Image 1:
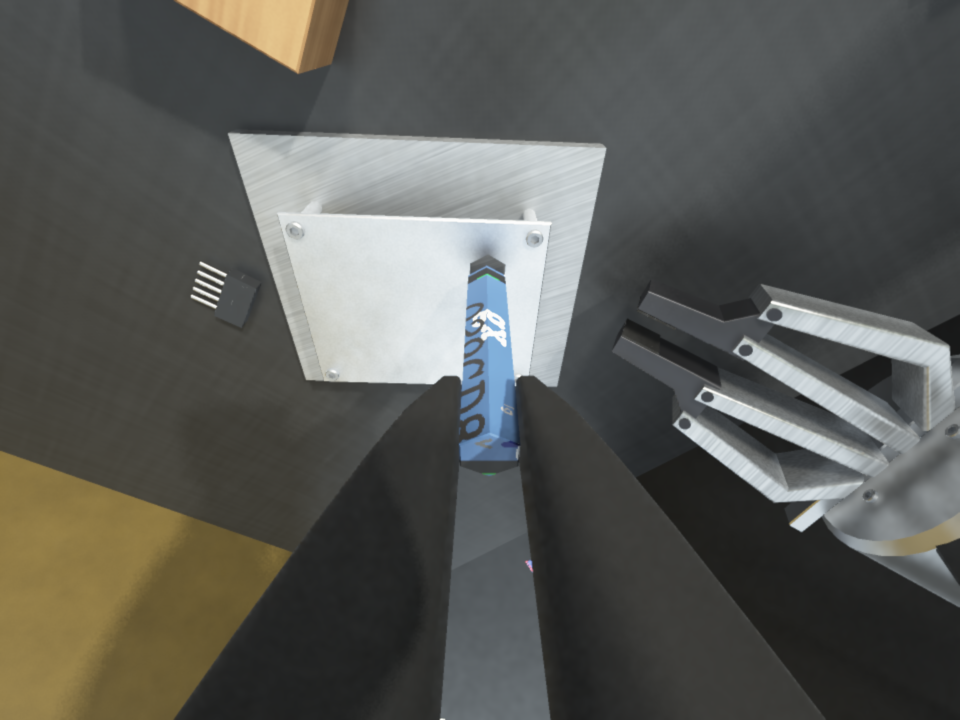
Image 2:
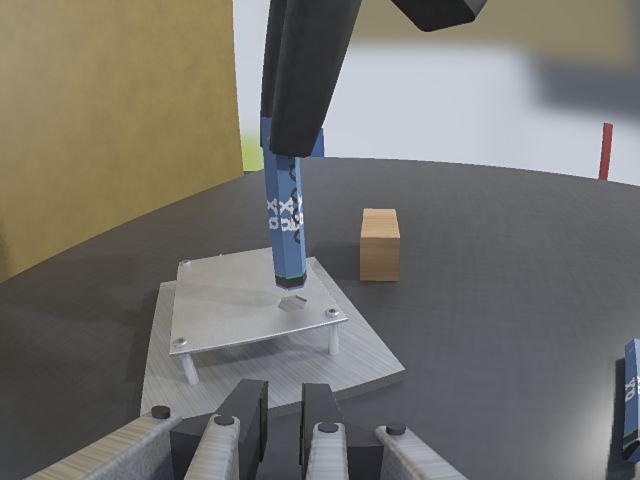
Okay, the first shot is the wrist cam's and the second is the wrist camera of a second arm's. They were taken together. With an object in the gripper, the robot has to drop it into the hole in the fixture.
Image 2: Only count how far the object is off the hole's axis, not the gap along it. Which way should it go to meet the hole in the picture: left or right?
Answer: Left
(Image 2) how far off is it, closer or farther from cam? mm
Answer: farther, 0.7 mm
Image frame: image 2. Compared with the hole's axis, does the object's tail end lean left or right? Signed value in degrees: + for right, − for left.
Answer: 0
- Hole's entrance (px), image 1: (487, 273)
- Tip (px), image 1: (486, 284)
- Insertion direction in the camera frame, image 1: [0.00, -0.63, 0.77]
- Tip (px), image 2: (291, 283)
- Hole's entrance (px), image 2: (291, 303)
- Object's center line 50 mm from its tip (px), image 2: (282, 177)
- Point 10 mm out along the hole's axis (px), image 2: (289, 285)
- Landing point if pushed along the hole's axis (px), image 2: (293, 302)
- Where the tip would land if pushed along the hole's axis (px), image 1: (486, 270)
